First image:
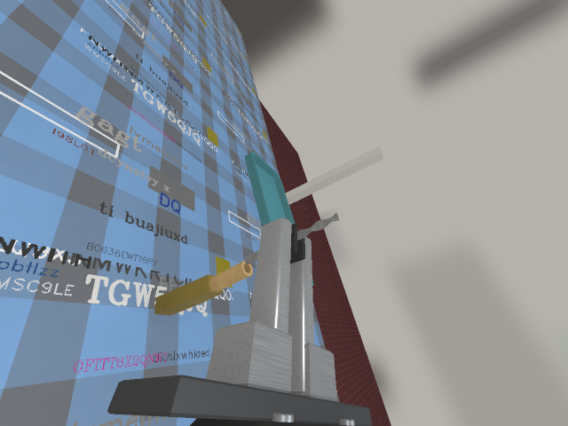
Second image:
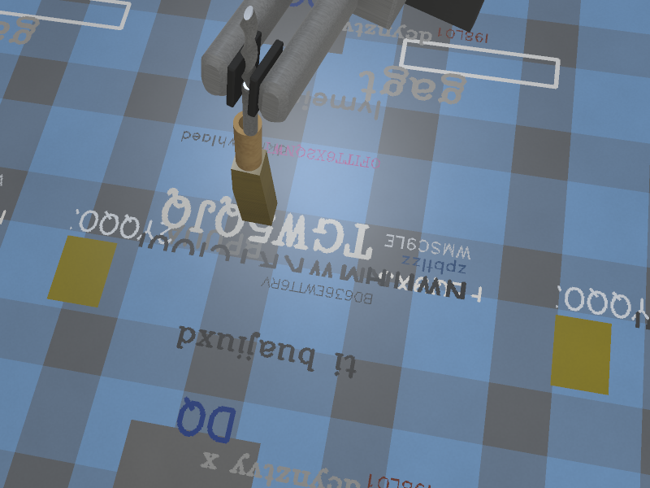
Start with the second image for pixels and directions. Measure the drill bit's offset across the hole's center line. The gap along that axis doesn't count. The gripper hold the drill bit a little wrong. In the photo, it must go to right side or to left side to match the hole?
Left side
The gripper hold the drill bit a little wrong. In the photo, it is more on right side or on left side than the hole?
Right side
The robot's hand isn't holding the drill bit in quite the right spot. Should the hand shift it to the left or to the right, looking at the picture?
It should shift it to the left.
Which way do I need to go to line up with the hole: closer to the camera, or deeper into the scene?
Deeper into the scene.
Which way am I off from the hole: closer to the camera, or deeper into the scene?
Closer to the camera.
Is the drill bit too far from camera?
No
